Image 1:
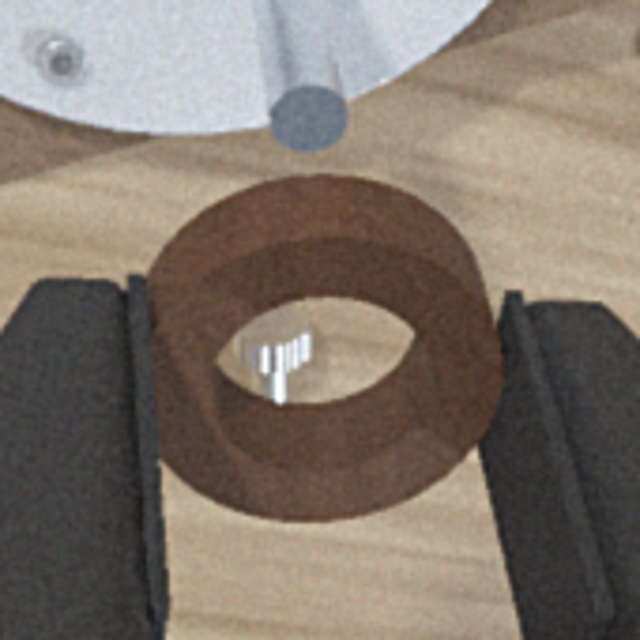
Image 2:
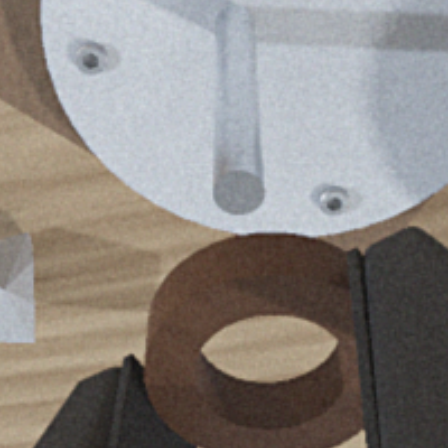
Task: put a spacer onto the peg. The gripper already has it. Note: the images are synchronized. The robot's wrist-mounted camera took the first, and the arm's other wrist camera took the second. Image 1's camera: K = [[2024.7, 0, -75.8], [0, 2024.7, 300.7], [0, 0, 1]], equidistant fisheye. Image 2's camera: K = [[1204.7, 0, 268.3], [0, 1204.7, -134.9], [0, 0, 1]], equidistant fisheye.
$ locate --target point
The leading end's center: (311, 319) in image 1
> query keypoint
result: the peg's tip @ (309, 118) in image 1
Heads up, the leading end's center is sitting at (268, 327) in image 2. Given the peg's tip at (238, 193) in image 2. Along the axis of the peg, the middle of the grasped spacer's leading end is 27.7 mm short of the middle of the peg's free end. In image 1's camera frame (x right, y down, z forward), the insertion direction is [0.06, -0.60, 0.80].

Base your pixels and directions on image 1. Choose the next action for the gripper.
It's lined up and straight, so push it straight on.
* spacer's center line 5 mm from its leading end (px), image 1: (318, 364)
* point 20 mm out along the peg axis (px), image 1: (335, 264)
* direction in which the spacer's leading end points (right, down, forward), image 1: [0.06, -0.60, 0.80]
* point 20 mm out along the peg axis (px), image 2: (241, 289)
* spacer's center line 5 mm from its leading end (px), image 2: (270, 358)
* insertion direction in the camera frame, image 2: [-0.04, -0.28, 0.96]
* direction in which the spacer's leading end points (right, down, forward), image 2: [-0.04, -0.28, 0.96]
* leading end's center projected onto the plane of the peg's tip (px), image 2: (260, 187)
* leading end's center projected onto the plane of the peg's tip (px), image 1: (278, 108)
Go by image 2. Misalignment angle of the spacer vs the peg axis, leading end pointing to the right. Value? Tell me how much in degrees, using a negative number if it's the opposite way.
0
